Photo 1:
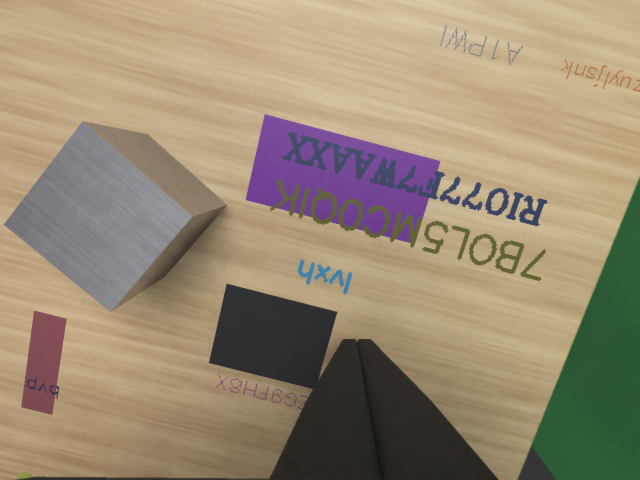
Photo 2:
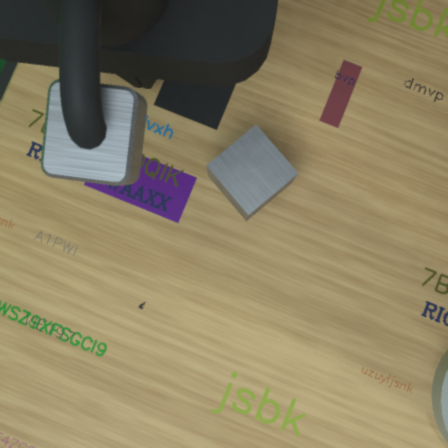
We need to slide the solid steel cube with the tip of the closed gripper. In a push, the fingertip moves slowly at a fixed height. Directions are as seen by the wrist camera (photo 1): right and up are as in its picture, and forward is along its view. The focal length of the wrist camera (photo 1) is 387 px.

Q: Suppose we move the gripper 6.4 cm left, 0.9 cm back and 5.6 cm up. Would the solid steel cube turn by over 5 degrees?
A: Yes

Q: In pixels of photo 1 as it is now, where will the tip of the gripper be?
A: (174, 201)
